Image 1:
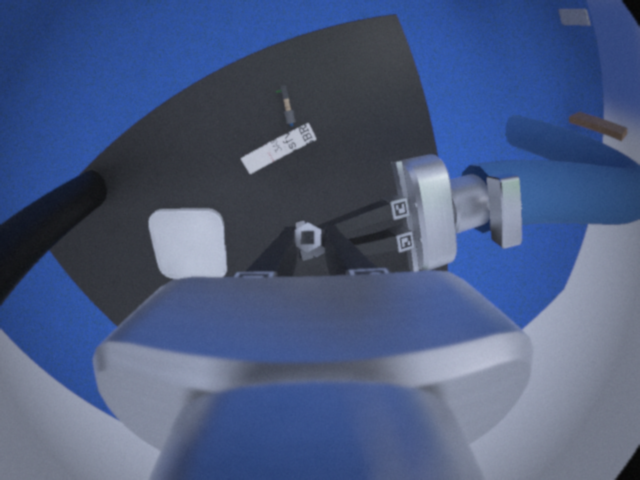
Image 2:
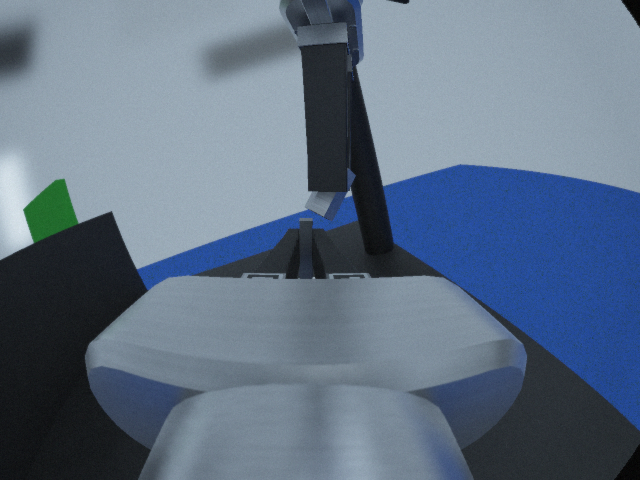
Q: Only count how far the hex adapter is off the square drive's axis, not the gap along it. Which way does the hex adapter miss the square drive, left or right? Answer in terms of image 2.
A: right

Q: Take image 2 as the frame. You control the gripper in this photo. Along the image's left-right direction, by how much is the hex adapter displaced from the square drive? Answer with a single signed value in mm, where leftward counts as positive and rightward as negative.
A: -8 mm

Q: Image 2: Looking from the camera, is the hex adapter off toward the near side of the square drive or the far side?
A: Near side

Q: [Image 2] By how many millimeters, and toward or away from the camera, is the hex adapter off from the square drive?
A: 10 mm toward the camera.

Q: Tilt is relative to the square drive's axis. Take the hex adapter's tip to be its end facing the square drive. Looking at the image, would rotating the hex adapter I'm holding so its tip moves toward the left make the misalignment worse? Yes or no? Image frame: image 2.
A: Yes

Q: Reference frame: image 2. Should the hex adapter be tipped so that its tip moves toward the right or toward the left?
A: Its tip should move toward the right.

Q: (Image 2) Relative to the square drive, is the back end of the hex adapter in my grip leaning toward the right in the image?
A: Yes

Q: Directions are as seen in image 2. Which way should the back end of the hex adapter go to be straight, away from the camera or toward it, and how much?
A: Toward the camera, 11 degrees.

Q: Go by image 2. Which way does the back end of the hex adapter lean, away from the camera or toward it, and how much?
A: Away from the camera, 11 degrees.

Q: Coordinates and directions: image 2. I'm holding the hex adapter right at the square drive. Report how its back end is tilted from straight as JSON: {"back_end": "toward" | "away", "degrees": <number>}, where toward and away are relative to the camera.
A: {"back_end": "away", "degrees": 11}
